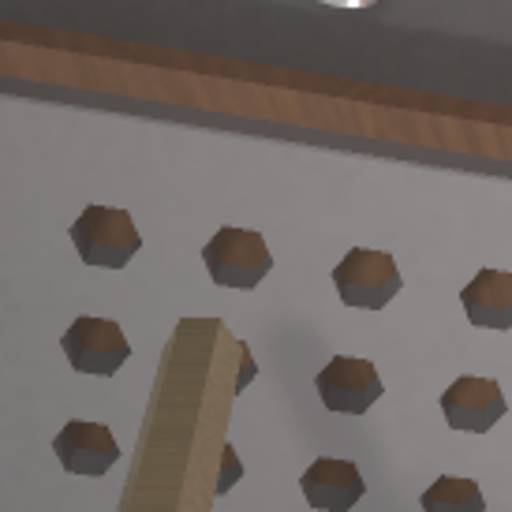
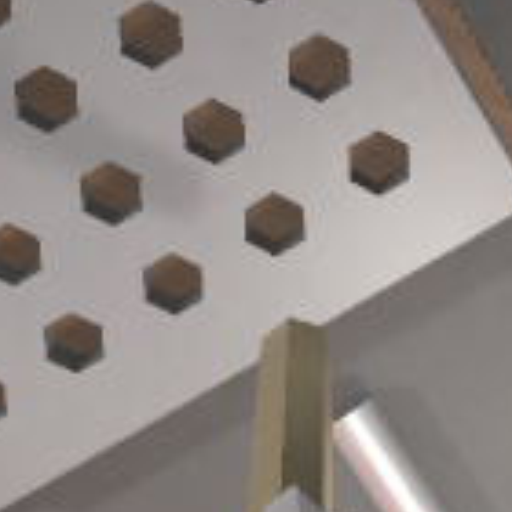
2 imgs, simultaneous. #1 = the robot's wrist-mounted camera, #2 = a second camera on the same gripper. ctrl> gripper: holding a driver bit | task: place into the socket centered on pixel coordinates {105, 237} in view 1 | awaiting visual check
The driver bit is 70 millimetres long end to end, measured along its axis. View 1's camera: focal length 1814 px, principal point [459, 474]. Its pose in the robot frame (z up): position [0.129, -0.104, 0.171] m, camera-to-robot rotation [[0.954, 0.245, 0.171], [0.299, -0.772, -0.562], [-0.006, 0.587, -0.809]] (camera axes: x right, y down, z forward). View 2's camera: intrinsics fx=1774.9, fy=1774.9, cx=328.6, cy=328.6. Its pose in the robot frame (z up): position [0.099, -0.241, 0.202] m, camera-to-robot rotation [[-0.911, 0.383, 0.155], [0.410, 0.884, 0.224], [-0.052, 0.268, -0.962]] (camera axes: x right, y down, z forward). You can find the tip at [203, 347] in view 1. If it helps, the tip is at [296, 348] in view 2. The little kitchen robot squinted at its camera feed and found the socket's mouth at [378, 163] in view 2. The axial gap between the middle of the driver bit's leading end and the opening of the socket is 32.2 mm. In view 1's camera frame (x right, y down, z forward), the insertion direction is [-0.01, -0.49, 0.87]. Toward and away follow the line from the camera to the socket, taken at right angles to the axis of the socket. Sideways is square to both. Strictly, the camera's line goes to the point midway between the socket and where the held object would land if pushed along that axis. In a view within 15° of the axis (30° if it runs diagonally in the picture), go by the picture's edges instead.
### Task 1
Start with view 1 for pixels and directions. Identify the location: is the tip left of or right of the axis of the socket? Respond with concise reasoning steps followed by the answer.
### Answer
Tip at [203, 347], socket at [105, 237]
Gap along the axis ≈ 32.2 mm
Pushed straight in, it lands at [234, 222]
Its miss has a component of 118.0 px right
Scale that way ≈ 9.18 px/mm
Offset = 118.0 / 9.18 = 12.9 mm
=> Right
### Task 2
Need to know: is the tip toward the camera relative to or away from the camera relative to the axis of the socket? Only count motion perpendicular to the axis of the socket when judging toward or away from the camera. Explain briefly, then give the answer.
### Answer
View 1: tip at [203, 347], socket at [105, 237]
View 2: tip at [296, 348], socket at [378, 163]
Let g be the gap along the axis, d the offset away from view 1's camera, and s the offset to the right in view 1
s ≈ 12.8 mm
In view 1 it looks 6.0 mm out along the axis: 0.41 g + 0.91 d - 0.07 s = 6.0
In view 2 it looks 18.1 mm out along the axis: 0.28 g - 0.94 d + 0.21 s = 18.1
Solving: g = 32.0 mm, d = -6.9 mm
=> Toward
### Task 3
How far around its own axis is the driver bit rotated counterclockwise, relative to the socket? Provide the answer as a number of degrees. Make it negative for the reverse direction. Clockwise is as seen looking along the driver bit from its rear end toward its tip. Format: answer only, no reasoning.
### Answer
10
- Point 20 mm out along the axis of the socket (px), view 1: [74, 311]
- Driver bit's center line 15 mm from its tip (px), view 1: [185, 420]
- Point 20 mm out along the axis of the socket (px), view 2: [385, 213]
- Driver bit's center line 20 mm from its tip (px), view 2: [293, 428]
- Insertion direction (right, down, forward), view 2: [-0.01, -0.36, 0.93]
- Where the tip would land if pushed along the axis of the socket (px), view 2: [298, 249]
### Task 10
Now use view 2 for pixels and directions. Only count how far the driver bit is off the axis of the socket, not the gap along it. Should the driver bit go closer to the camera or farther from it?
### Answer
Closer
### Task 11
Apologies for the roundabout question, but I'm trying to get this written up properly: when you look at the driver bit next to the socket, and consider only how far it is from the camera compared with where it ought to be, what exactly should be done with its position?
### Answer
Move it closer to the camera
